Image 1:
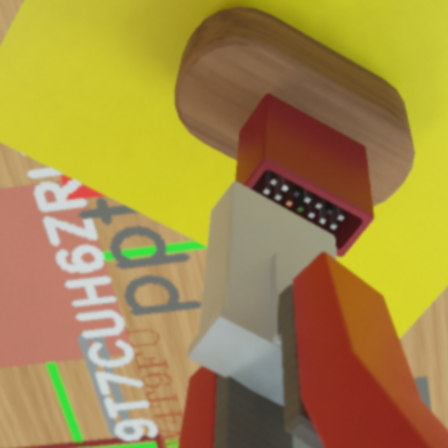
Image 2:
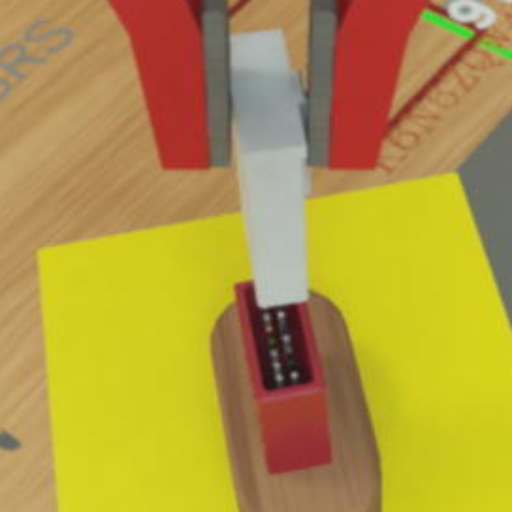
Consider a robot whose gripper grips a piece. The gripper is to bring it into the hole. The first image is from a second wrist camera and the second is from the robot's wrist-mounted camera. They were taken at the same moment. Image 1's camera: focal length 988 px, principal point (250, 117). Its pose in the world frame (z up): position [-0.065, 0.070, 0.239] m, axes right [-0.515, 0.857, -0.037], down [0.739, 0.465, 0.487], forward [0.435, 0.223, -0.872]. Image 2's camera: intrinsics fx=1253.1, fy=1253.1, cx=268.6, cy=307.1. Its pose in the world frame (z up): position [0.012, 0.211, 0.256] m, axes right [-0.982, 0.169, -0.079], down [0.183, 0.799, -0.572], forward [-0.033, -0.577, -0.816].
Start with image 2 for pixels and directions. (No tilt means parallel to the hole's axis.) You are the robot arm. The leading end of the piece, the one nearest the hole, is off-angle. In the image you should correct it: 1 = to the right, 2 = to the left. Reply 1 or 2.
1
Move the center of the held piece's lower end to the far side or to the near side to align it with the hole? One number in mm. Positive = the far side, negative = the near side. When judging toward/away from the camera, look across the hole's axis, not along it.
-6.1
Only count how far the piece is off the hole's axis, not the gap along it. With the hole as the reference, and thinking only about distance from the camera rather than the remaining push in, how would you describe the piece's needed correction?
Closer to the camera
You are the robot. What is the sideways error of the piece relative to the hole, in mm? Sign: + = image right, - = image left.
+0.8 mm
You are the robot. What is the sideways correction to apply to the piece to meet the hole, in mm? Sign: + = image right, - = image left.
-0.8 mm
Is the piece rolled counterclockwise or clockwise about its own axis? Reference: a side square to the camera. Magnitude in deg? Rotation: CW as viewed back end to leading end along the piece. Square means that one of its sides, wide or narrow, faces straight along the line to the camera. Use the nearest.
5.0 deg counterclockwise
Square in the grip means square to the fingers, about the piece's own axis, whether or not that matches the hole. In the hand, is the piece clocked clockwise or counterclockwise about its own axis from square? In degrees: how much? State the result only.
8.1 deg counterclockwise
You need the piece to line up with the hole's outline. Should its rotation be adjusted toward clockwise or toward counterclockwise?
It should be adjusted toward counterclockwise.
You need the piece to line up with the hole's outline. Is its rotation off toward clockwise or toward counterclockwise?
It's off toward clockwise.
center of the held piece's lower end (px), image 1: (273, 224)
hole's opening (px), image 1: (304, 210)
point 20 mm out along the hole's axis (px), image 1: (305, 296)
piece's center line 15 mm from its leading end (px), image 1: (273, 290)
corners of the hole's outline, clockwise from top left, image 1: (266, 167), (365, 220), (339, 251), (242, 200)
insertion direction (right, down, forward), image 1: [0.04, -0.49, 0.87]
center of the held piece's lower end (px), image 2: (274, 253)
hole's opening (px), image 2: (278, 333)
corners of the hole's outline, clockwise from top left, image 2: (243, 287), (291, 278), (315, 382), (263, 392)
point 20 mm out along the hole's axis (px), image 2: (266, 242)
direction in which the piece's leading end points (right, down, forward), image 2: [0.05, 0.58, 0.82]
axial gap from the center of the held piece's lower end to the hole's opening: 9.7 mm
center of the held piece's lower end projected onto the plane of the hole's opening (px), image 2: (279, 296)
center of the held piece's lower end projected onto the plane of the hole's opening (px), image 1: (274, 186)
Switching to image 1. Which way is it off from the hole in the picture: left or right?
Left
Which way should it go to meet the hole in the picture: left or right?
Right
